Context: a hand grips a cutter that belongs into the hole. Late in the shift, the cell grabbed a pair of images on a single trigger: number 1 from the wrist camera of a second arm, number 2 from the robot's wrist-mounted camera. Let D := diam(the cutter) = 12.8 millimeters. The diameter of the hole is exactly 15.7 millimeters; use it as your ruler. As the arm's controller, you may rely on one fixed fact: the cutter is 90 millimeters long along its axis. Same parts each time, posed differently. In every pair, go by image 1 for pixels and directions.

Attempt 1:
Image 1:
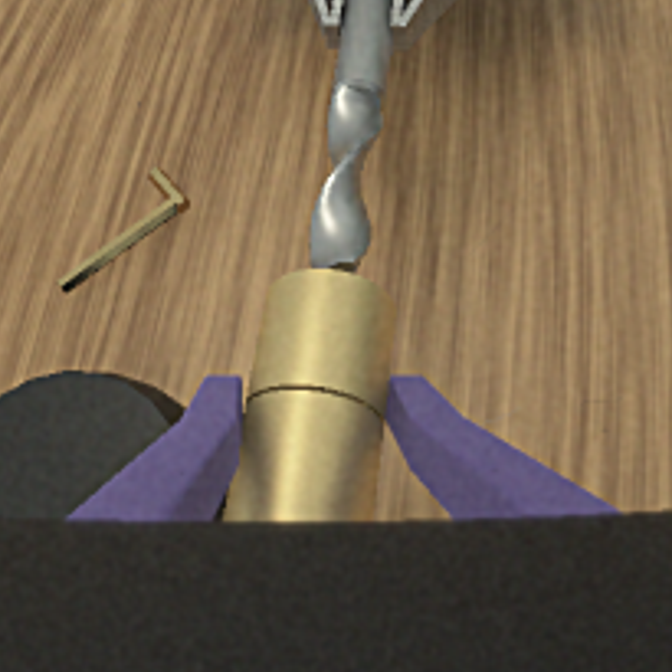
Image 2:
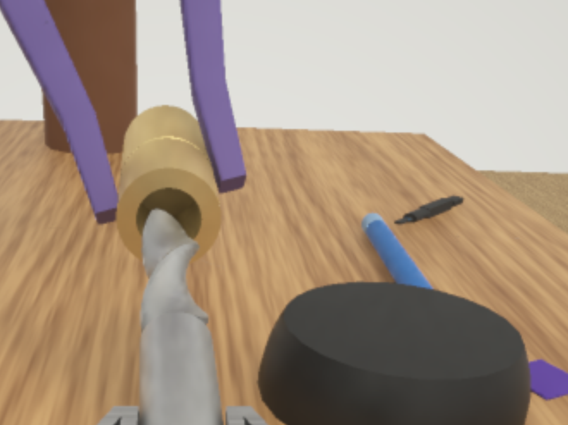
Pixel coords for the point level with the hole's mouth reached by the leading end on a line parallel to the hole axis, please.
[330, 306]

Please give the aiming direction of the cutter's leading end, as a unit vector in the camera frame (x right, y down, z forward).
[-0.16, 0.88, -0.45]

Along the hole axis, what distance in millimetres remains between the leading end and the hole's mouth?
6.8 mm

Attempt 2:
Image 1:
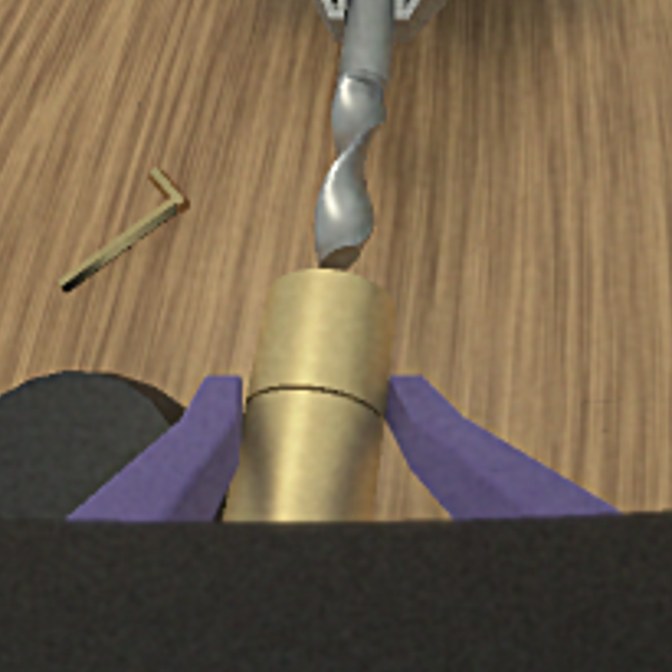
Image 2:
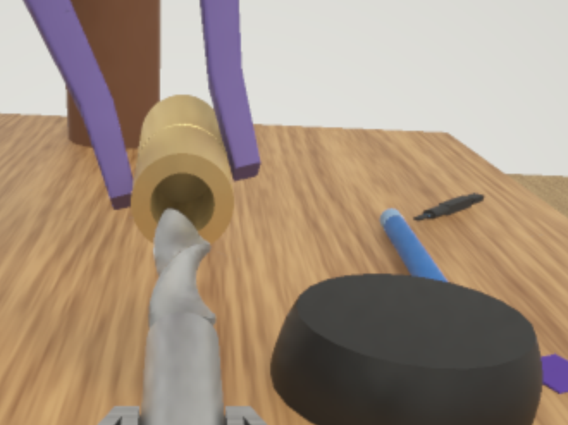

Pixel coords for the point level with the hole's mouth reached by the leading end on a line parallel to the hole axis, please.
[331, 311]

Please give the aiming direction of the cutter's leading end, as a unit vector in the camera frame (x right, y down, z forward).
[-0.16, 0.88, -0.45]

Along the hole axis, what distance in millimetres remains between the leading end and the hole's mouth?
12.0 mm
